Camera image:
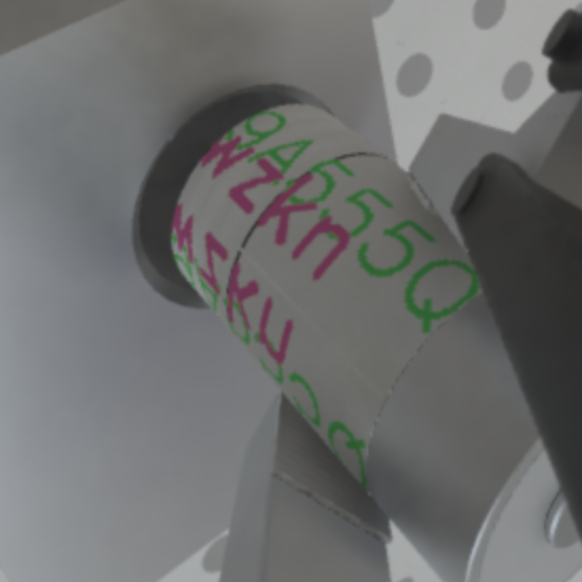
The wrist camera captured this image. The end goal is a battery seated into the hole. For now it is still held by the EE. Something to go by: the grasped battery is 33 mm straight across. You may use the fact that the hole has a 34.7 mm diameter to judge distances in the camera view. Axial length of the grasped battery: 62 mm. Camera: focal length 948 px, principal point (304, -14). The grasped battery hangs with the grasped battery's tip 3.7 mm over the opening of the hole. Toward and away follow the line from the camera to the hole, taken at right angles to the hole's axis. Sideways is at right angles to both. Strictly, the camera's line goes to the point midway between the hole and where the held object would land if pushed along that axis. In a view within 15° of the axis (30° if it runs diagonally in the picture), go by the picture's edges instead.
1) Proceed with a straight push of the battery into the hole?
Not yet. Swing the battery's tail end 5 deg toward the viewer, pivoting on its tip. Shift the battery 2 mm toward the bottom of the picture. Then guide it straight in.
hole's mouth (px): (246, 198)
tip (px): (265, 199)
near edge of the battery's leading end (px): (209, 147)
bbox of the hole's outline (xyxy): [145, 96, 336, 297]
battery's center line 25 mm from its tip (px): (367, 295)
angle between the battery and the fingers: 45 deg
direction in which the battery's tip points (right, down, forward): [-0.58, -0.35, 0.73]
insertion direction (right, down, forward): [-0.55, -0.29, 0.78]
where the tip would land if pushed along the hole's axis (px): (253, 188)
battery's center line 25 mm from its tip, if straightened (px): (362, 286)
